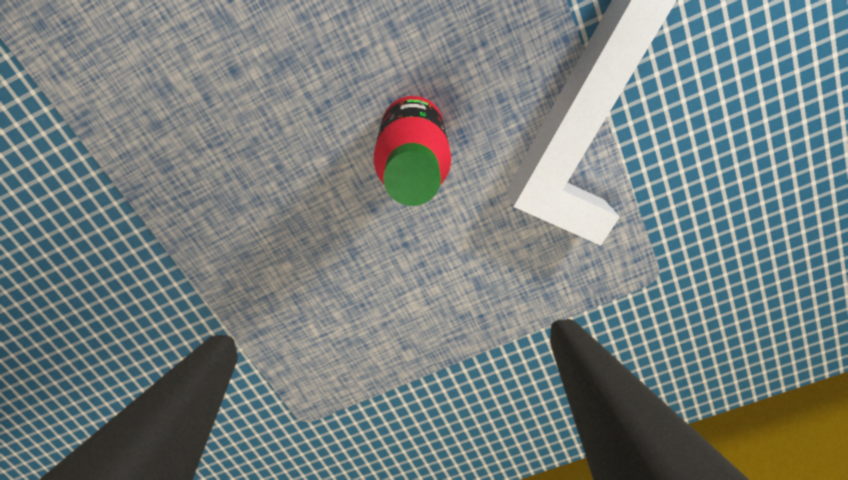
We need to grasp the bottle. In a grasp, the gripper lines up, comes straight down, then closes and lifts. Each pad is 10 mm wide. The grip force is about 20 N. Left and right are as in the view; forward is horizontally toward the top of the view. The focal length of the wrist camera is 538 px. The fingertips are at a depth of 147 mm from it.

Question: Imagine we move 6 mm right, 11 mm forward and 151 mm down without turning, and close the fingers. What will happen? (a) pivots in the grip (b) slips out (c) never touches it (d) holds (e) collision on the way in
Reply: d

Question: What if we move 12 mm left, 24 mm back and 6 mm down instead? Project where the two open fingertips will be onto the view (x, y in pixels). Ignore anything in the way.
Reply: [212, 400] and [497, 387]

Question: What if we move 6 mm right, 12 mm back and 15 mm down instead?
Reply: [274, 349] and [553, 337]

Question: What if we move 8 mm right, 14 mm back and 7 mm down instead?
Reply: [276, 371] and [566, 358]

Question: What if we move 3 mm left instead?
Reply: [225, 348] and [539, 333]

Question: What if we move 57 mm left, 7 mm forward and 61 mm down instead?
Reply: [127, 234] and [359, 224]

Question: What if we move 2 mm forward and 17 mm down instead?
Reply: [252, 307] and [537, 294]

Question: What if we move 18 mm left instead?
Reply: [168, 348] and [483, 334]

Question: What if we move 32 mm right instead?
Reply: [351, 346] and [665, 332]
